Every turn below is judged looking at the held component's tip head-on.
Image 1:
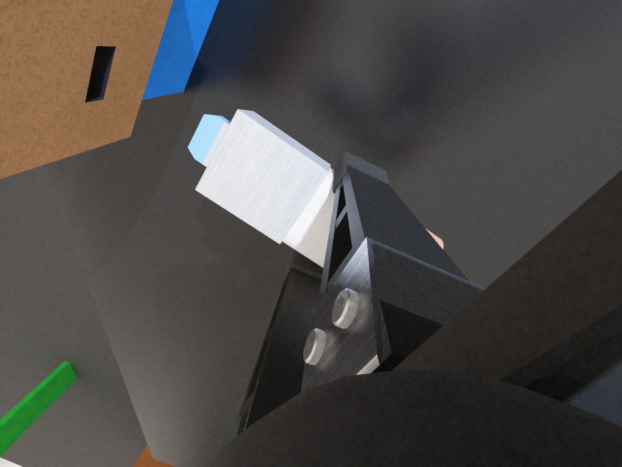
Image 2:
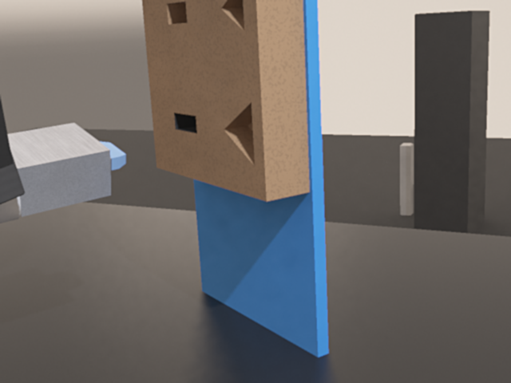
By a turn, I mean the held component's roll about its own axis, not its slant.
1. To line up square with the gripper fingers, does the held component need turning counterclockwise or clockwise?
clockwise
